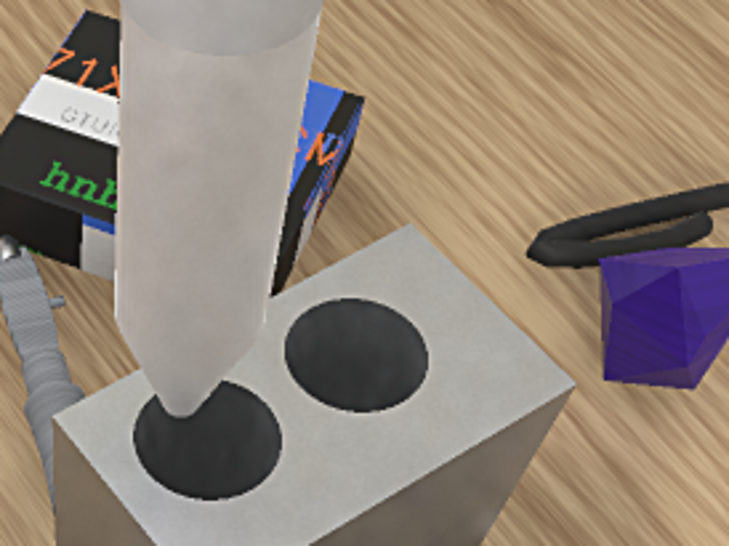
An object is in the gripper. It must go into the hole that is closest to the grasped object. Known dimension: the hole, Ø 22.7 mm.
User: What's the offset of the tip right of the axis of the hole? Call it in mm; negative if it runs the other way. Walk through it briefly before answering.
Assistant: Tip at [180, 403], hole at [207, 437]
Gap along the axis ≈ 0.7 mm
Pushed straight in, it lands at [180, 406]
Its miss has a component of 31.7 px left
Scale that way ≈ 6.53 px/mm
Offset = 31.7 / 6.53 = 4.9 mm
Answer: -4.9
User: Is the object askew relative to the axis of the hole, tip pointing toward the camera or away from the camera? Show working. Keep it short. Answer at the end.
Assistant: Tip at [180, 403]
50 mm back along its center line: [210, 105]
If it were straight, that would be at [218, 117]
The difference has a component of 12.2 px away from the camera
At about 6.23 px/mm, that's 12.2 / 6.23 = 2.0 mm
Its tail end leans asin(2.0 / 50) = 2° that way, so its tip points toward the camera
Answer: toward
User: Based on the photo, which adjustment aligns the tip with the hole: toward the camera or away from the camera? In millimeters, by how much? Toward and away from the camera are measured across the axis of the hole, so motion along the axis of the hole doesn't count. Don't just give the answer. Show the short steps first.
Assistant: Tip at [180, 403], hole at [207, 437]
Gap along the axis ≈ 0.7 mm
Pushed straight in, it lands at [180, 406]
Its miss has a component of 27.4 px away from the camera
Scale that way ≈ 5.31 px/mm
Offset = 27.4 / 5.31 = 5.2 mm
Answer: toward, 5.2 mm
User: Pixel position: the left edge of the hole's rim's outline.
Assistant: [134, 427]
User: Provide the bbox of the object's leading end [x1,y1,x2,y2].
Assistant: [163, 390, 197, 417]
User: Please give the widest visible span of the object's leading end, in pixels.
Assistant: 34 px
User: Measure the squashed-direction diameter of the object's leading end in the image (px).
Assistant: 27 px
